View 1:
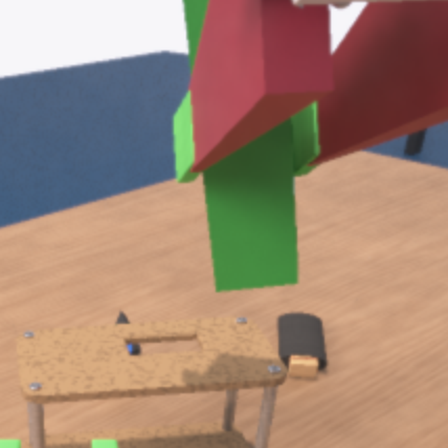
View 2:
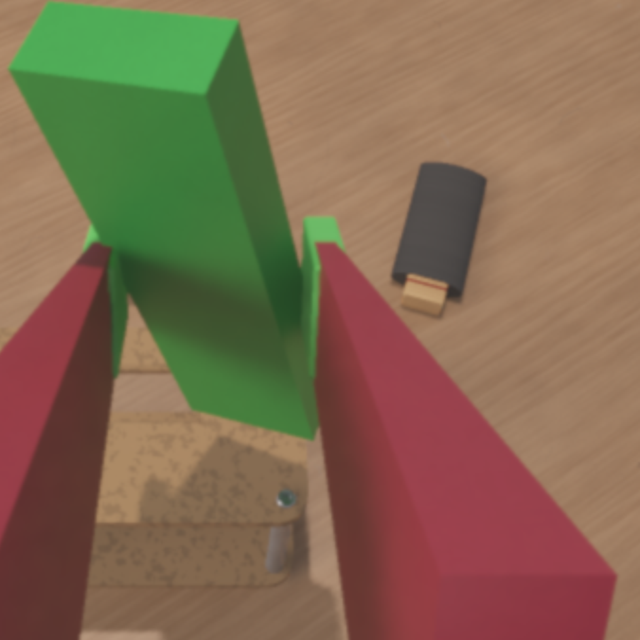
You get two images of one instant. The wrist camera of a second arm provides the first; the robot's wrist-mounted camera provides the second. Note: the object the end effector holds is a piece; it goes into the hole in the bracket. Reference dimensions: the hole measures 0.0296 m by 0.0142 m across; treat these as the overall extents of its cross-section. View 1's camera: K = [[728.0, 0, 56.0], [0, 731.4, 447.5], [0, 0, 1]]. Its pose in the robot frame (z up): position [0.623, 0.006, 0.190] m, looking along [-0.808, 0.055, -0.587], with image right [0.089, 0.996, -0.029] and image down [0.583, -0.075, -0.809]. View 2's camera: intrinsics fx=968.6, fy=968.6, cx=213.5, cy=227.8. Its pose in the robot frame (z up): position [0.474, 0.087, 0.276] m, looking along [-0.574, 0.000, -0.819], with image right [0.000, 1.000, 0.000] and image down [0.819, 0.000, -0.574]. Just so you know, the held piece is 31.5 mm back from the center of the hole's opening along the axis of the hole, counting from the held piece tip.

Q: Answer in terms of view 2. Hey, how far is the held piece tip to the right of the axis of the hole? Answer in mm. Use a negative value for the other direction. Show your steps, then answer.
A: Tip at (260,398), hole at (142,393)
Gap along the axis ≈ 31.5 mm
Pushed straight in, it lands at (255,454)
Its miss has a component of 110.8 px to the right
Scale that way ≈ 4.03 px/mm
Offset = 110.8 / 4.03 = 27.5 mm
Answer: +27.5

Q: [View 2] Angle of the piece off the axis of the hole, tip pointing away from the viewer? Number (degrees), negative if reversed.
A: -1

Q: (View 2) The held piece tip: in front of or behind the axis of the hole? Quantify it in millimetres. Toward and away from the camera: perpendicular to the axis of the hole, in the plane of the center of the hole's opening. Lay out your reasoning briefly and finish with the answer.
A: View 2: tip at (260,398), hole at (142,393)
View 1: tip at (257,280), hole at (164,343)
Let g be the gap along the axis, d the offset away from view 2's camera, and s the offset to the right in view 2
s ≈ 27.5 mm
In view 2 it looks -5.0 mm out along the axis: 0.43 g + 0.89 d - 0.11 s = -5.0
In view 1 it looks 23.6 mm out along the axis: 0.89 g + 0.45 d + 0.13 s = 23.6
Solving: g = 31.3 mm, d = -17.3 mm
Answer: 17.3 mm in front

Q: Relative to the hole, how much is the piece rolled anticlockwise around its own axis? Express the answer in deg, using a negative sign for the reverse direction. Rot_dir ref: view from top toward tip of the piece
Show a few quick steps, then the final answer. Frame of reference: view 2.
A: Across its tip, its midline runs from (201,384) to (322,414)
Matched to the hole, that would run from (197,404) to (324,393)
So it's rolled about 20° clockwise
Answer: -20

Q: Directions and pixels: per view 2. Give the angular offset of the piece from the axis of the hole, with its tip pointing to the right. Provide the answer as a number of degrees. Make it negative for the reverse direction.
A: +12

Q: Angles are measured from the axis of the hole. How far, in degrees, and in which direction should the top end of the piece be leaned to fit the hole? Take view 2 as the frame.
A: 12° to the right

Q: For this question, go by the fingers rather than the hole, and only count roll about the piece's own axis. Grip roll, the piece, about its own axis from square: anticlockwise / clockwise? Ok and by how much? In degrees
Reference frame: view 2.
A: 20° clockwise
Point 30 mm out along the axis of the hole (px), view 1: (169,271)
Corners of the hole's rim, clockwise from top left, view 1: (125,337), (196,332), (205,349), (131,354)
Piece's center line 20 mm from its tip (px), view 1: (252,226)
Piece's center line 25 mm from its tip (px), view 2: (239,344)
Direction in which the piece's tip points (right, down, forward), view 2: [0.20, 0.56, 0.80]
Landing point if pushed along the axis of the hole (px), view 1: (246,357)
